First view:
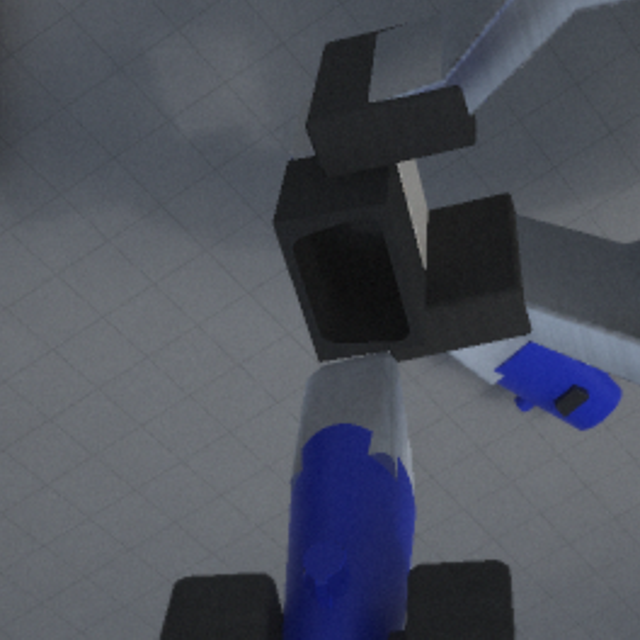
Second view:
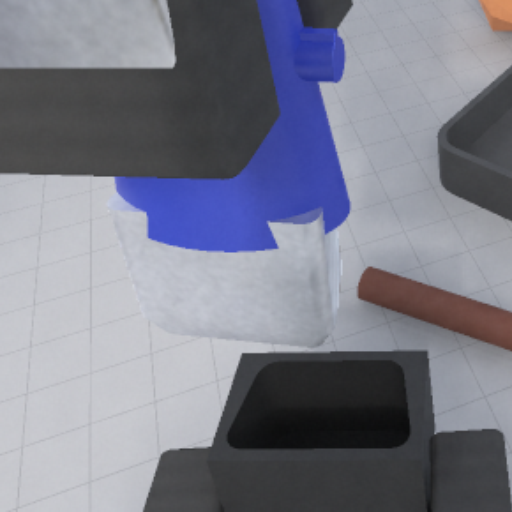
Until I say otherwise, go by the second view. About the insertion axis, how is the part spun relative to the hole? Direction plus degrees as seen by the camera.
CW 6°

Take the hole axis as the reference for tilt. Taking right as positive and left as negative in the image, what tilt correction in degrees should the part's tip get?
2°

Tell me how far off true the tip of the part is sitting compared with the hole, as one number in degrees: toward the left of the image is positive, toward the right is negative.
2°

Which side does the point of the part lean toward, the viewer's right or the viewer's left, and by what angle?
The viewer's left, 2°

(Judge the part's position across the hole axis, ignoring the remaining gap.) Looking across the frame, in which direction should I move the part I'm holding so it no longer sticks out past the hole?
To the right.

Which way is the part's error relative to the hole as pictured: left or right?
Left

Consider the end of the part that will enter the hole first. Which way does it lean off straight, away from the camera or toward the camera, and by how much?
Away from the camera, 2°
